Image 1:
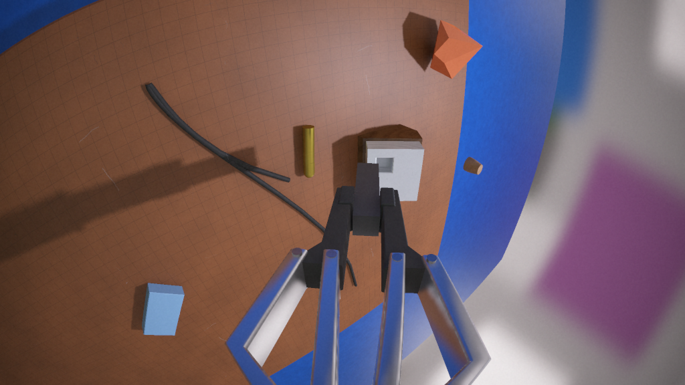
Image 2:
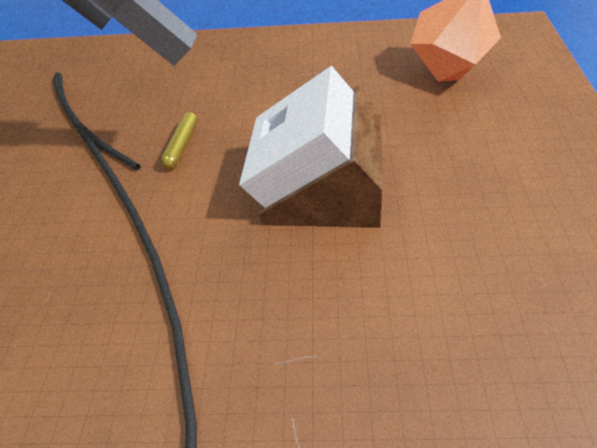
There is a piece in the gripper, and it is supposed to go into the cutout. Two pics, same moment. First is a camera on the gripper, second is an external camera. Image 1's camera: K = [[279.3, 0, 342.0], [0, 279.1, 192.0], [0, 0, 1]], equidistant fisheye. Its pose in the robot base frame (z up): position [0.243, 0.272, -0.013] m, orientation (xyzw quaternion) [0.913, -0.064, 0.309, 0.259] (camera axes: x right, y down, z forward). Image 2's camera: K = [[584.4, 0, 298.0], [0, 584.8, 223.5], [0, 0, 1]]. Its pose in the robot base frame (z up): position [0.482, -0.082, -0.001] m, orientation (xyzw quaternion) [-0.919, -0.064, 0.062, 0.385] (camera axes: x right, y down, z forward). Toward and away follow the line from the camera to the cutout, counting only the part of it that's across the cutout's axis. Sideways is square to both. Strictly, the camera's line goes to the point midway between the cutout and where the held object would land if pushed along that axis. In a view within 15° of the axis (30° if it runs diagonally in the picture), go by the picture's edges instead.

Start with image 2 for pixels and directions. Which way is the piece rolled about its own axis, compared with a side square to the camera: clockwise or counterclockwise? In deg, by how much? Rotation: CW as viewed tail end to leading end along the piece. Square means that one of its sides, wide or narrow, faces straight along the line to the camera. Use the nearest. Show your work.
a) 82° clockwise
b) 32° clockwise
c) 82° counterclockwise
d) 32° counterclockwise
Across its leading end, its midline runs from (177, 58) to (194, 40)
Square to the camera, that would run from (176, 61) to (194, 38)
So it's rolled about 32° clockwise
So: b

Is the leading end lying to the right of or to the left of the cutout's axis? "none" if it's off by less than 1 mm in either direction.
left

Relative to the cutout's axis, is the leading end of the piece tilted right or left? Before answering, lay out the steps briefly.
Leading end at (185, 50)
30 mm back along its center line: (136, 10)
If it were straight, that would be at (140, 5)
The difference has a component of 6.0 px left
At about 2.03 px/mm, that's 6.0 / 2.03 = 3.0 mm
Its tail end leans asin(3.0 / 30) = 6° that way, so its leading end points right
So: right

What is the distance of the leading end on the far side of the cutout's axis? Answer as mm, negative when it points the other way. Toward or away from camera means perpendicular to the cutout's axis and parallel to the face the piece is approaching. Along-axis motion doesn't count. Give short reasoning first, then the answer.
Image 2: leading end at (185, 50), cutout at (274, 120)
Image 1: leading end at (367, 172), cutout at (384, 165)
Let g be the gap along the axis, d the offset away from image 2's camera, and s the offset to the right in image 2
s ≈ -6.9 mm
In image 2 it looks 57.8 mm out along the axis: 0.93 g + 0.36 d = 57.8
In image 1 it looks 1.2 mm out along the axis: 0.49 g - 0.85 d - 0.19 s = 1.2
Solving: g = 50.8 mm, d = 29.4 mm
So: +29.4
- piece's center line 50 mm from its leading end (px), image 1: (366, 217)
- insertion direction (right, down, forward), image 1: [0.00, -0.55, 0.84]
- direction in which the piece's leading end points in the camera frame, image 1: [0.09, -0.58, 0.81]
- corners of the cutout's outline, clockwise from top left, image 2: (265, 119), (287, 104), (283, 121), (261, 136)
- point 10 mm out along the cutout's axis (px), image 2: (261, 107)
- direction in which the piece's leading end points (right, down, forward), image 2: [0.71, 0.52, 0.47]
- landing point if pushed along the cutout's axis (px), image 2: (252, 116)
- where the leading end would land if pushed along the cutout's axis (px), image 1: (362, 144)

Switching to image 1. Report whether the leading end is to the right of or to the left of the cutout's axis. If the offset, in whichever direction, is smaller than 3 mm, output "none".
left

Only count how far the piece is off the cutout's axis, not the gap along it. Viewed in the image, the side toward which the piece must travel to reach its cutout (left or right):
Right

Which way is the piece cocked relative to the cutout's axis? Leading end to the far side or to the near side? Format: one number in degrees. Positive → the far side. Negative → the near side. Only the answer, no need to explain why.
-1
